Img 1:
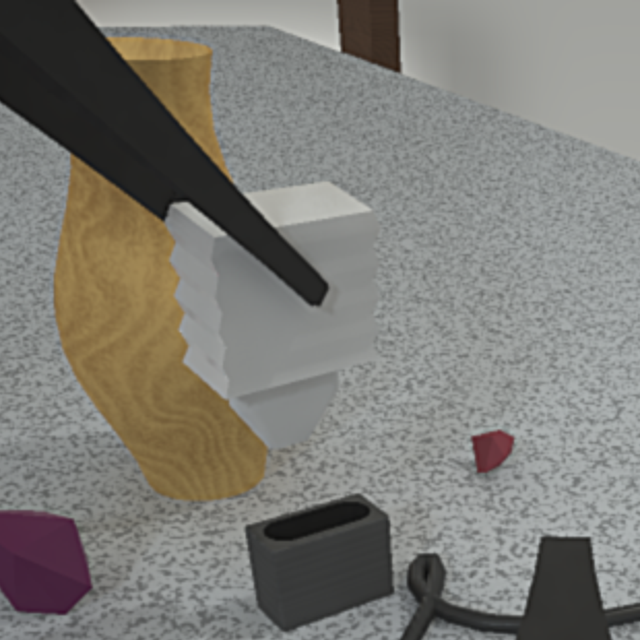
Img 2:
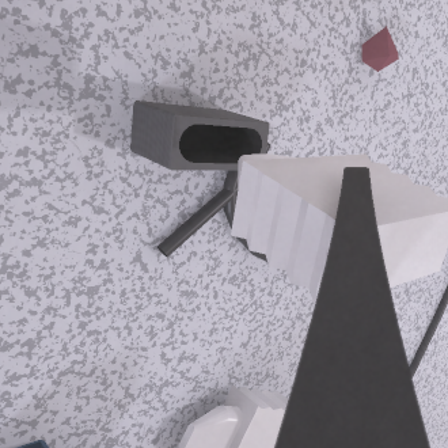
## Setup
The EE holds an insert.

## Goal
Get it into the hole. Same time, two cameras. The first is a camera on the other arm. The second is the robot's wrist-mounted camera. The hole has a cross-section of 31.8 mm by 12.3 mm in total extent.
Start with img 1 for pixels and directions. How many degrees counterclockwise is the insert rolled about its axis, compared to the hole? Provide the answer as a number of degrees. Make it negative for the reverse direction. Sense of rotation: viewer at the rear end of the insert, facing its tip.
4
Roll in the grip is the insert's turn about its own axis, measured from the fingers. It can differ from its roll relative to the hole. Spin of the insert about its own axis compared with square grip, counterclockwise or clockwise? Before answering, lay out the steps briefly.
Across its tip, its midline runs from x=268, y=446 to x=308, y=434
Square in the fingers, that would run from x=271, y=449 to x=305, y=432
So it's rolled about 11° clockwise
Answer: clockwise
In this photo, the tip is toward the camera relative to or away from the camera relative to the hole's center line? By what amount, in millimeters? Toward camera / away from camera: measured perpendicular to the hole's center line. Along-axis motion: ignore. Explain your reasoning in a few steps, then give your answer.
Img 1: tip at x=288, y=440, hole at x=317, y=520
Img 2: tip at x=255, y=160, hole at x=223, y=144
Let g be the gap along the axis, d the offset away from img 1's camera, and s the offset to the right in img 1
s ≈ -5.2 mm
In img 1 it looks 20.7 mm out along the axis: 0.88 g + 0.47 d = 20.7
In img 2 it looks 1.2 mm across the axis (down is positive): -0.98 d + 0.18 s = 1.2
Solving: g = 24.7 mm, d = -2.2 mm
Answer: toward, 2.2 mm
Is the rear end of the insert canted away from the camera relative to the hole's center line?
no
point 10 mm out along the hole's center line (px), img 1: x=314, y=487
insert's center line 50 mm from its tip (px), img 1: x=277, y=243
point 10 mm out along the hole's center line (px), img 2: x=241, y=151
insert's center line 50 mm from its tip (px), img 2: x=378, y=238
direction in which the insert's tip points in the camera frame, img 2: [-0.69, -0.44, 0.58]
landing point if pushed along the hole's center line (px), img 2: x=208, y=143
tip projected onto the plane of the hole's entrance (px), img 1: x=299, y=525
